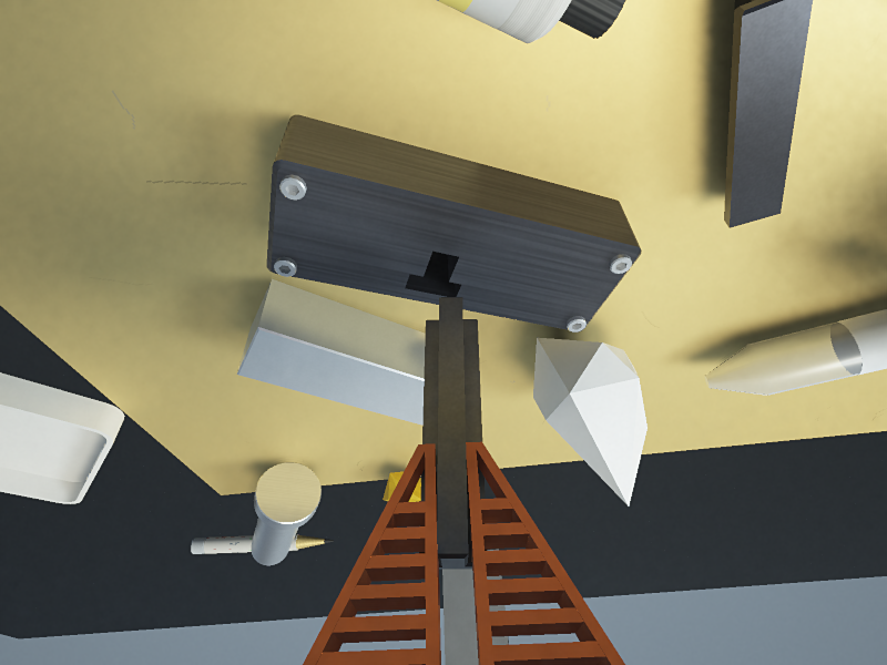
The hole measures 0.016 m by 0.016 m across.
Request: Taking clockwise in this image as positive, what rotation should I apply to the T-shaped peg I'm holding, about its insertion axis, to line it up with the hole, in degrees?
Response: +18.8°
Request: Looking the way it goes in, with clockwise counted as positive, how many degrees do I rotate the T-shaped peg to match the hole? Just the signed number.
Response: +18.8
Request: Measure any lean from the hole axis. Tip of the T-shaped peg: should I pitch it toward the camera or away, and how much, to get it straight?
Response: Away, 7.9°
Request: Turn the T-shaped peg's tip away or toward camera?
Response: away
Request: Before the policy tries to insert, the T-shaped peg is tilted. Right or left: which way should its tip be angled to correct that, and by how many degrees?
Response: Left, 2.2 degrees
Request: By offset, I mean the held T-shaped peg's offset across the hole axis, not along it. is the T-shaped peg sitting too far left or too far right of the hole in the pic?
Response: too far right
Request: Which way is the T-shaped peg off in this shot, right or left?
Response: It's off to the right.
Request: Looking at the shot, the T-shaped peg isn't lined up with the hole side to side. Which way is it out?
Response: Right
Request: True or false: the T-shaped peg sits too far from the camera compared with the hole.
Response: False
